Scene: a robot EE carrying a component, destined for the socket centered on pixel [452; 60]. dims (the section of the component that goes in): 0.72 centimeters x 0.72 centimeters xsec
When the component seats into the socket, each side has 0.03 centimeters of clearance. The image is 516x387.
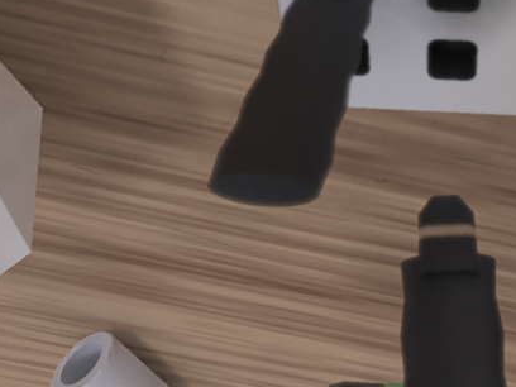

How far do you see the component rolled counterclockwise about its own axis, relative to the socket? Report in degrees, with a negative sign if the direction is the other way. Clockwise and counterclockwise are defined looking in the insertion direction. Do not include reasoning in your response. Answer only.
1

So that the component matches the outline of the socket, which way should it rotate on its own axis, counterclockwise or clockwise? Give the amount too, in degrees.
clockwise, 1°

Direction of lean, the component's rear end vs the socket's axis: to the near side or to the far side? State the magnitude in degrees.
far side, 8°

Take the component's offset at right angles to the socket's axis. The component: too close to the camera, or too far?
Too far

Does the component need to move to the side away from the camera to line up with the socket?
No

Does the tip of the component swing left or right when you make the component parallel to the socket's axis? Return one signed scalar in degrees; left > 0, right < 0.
-6

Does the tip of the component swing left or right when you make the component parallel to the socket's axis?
right
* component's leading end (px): (445, 204)
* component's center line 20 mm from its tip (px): (453, 359)
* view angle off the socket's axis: 37°
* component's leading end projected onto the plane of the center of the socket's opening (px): (452, 99)
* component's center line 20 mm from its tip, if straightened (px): (435, 346)
